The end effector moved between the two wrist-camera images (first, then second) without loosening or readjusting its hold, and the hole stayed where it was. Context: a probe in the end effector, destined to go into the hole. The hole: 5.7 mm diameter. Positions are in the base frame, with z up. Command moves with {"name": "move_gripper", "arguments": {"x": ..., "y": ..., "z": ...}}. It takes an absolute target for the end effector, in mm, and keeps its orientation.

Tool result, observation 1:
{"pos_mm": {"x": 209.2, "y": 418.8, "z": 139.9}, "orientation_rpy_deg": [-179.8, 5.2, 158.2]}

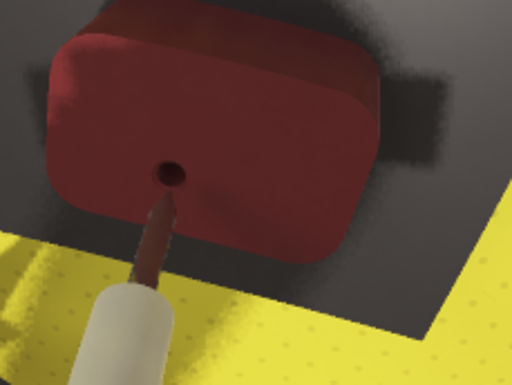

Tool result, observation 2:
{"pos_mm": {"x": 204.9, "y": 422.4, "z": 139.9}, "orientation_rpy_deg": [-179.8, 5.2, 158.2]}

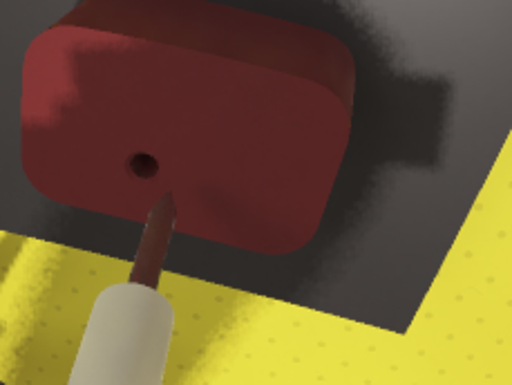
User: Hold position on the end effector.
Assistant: {"name": "move_gripper", "arguments": {"x": 204.9, "y": 422.4, "z": 139.9}}
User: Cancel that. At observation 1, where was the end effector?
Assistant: {"x": 209.2, "y": 418.8, "z": 139.9}
